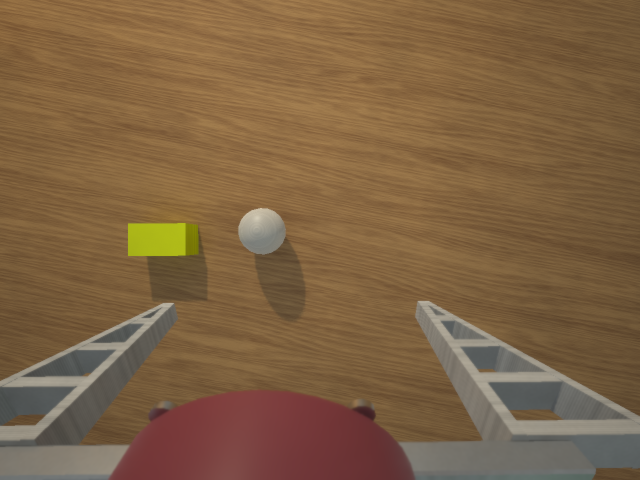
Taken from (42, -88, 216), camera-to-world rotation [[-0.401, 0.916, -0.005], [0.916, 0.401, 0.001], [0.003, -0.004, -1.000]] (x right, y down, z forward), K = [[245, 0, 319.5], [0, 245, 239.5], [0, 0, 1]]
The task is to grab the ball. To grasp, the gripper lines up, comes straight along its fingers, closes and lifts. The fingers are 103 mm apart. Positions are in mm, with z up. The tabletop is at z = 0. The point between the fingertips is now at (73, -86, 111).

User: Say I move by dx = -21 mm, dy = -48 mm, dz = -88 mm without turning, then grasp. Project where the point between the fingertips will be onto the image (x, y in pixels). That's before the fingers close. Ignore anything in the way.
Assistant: (261, 230)

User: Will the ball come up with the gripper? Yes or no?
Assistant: Yes
